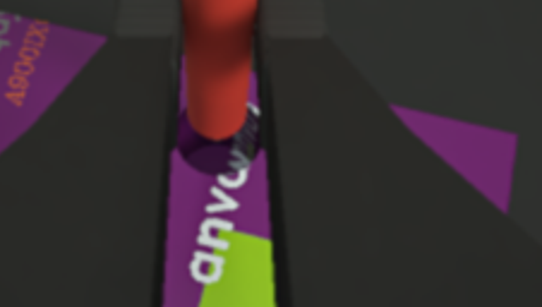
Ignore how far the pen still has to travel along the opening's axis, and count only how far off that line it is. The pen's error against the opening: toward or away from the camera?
Toward

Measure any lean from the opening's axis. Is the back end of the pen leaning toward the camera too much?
Yes

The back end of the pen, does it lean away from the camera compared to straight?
No
